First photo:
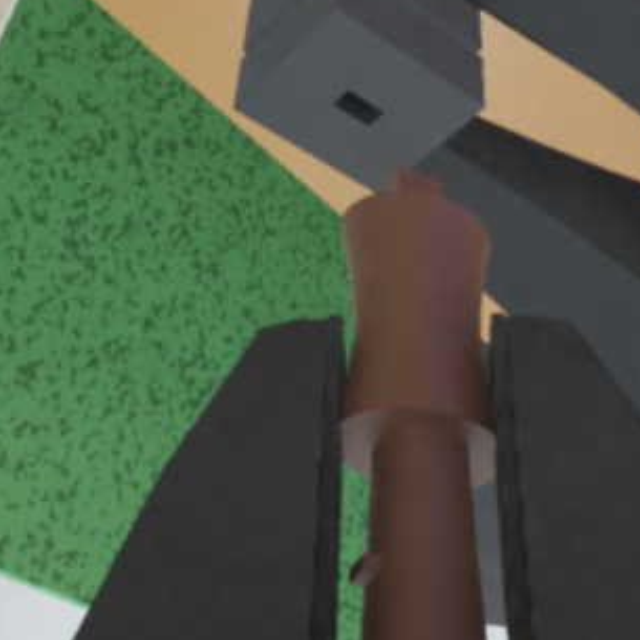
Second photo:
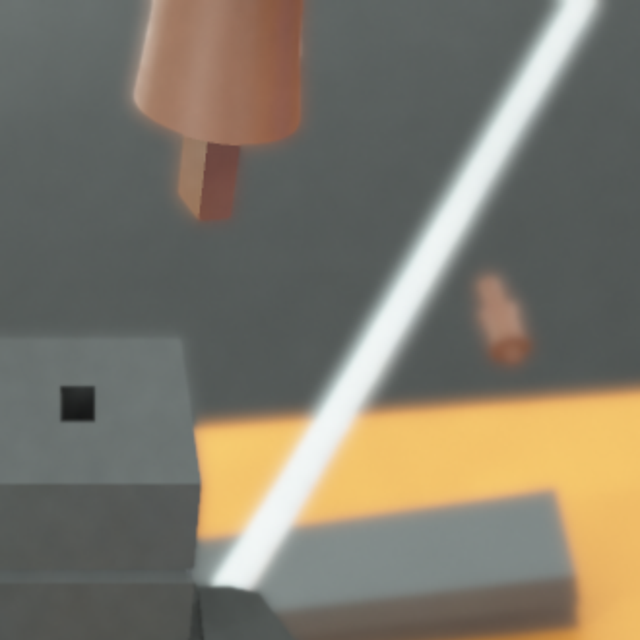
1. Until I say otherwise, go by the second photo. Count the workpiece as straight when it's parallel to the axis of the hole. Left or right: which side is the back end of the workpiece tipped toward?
Right

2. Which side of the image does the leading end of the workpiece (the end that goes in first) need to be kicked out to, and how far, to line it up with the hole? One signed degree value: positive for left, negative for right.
-2°

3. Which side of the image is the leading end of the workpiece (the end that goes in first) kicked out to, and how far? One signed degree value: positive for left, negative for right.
2°

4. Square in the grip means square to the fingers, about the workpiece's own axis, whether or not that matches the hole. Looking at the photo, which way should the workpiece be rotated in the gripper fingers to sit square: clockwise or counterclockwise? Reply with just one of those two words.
counterclockwise

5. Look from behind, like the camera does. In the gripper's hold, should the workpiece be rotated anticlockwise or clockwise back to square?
It should be rotated anticlockwise by 27 degrees.

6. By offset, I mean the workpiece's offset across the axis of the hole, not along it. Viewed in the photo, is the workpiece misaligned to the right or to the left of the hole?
Right

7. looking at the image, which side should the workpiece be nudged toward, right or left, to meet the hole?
left

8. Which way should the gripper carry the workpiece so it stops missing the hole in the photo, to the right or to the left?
It should carry it to the left.

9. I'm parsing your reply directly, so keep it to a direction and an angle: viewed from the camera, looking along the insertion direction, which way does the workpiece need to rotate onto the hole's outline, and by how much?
clockwise 14°

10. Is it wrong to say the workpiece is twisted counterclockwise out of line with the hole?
No

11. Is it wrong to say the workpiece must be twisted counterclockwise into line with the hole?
Yes
